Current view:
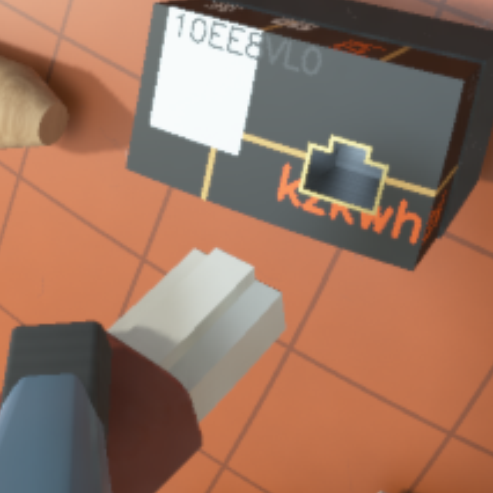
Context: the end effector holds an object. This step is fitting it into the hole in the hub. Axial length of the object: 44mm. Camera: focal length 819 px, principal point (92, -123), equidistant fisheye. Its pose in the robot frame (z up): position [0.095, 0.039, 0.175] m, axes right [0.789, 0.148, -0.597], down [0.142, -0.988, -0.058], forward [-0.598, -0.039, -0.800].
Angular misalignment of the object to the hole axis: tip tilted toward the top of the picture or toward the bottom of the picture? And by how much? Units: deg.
27° up
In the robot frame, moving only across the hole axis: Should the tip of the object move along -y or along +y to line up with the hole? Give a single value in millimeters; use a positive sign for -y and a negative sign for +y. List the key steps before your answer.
Move right ≈ -5.1 mm, along [0.98, 0.18, 0.00]
Move toward the bottom of the picture ≈ 1.0 mm, along [0.18, -0.98, 0.00]
y: -5.1 × 0.18 + 1.0 × -0.98 = -1.9 mm
Answer: 1.9
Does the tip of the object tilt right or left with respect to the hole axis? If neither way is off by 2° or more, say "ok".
Right
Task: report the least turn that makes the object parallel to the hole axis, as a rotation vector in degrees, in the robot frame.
[-29, 9, 0]
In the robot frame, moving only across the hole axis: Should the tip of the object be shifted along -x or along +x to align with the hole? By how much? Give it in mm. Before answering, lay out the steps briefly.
Move right ≈ -5.1 mm, along [0.98, 0.18, 0.00]
Move toward the bottom of the picture ≈ 1.0 mm, along [0.18, -0.98, 0.00]
x: -5.1 × 0.98 + 1.0 × 0.18 = -4.8 mm
Answer: 4.8 mm -x
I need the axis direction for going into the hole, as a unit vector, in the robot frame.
[0.00, 0.00, -1.00]
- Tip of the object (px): (241, 287)
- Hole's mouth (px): (342, 179)
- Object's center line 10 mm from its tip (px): (179, 350)
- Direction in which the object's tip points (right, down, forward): [0.70, -0.41, 0.58]
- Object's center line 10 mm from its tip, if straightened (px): (194, 323)
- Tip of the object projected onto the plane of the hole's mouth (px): (373, 176)
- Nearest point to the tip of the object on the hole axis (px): (199, 285)
